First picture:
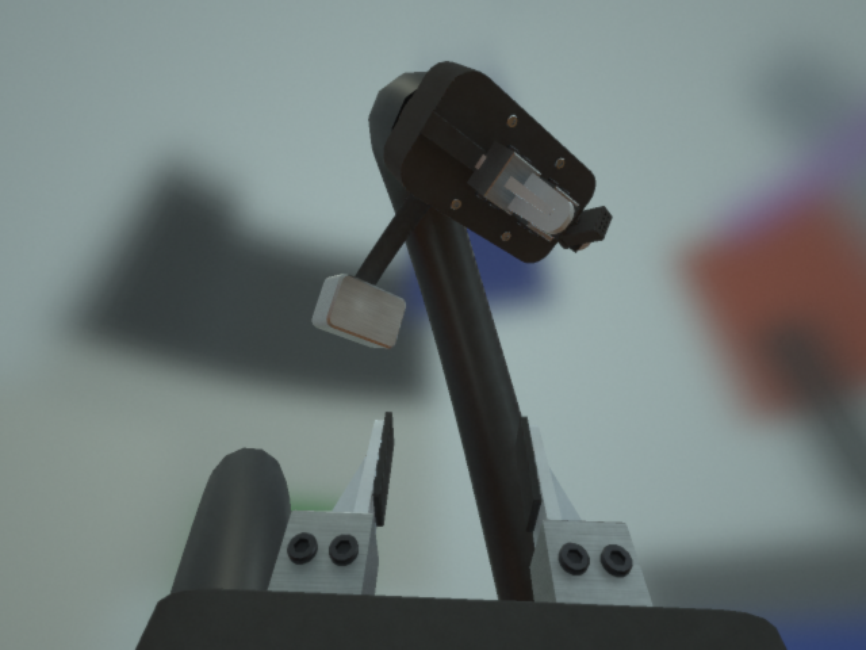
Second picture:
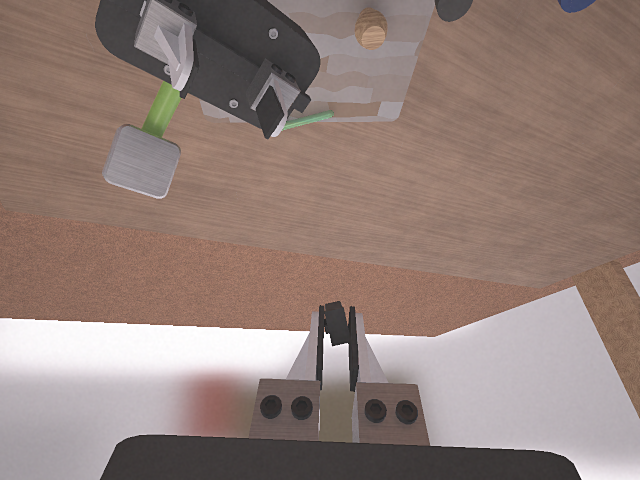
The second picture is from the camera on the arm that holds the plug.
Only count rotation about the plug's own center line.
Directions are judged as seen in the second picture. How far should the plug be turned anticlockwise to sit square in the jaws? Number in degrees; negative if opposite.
-14
